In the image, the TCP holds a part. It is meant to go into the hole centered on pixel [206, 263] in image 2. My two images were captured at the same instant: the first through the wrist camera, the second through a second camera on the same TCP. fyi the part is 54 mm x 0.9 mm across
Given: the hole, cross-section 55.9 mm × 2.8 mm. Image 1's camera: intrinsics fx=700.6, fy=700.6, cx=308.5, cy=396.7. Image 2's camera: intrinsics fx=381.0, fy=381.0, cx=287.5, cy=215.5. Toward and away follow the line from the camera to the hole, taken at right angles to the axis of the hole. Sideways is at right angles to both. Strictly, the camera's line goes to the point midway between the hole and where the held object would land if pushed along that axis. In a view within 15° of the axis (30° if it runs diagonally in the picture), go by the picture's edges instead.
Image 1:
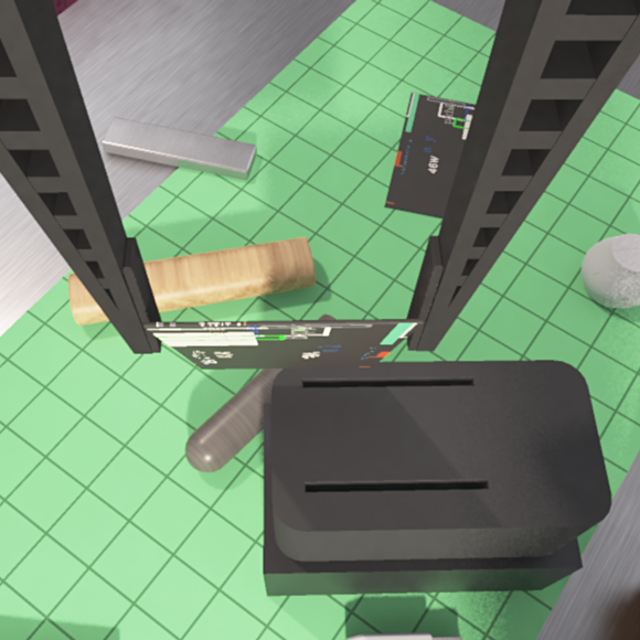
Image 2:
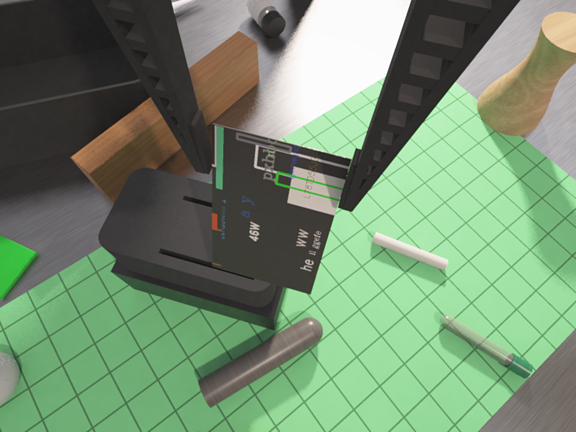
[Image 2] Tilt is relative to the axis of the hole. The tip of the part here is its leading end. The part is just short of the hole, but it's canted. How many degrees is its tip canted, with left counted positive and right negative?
+14°
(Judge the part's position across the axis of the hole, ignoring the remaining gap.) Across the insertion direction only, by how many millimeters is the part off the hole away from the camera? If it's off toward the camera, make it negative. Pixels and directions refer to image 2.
-22 mm
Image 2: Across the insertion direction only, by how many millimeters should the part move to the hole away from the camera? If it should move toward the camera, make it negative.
+22 mm
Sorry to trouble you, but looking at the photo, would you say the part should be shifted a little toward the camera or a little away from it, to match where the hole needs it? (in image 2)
away
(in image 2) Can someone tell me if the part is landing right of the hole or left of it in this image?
It's landing right of it.
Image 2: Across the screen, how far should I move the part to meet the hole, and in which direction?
24 mm to the left
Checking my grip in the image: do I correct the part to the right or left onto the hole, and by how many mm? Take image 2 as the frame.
Left, 24 mm
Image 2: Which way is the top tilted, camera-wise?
Away from the camera.
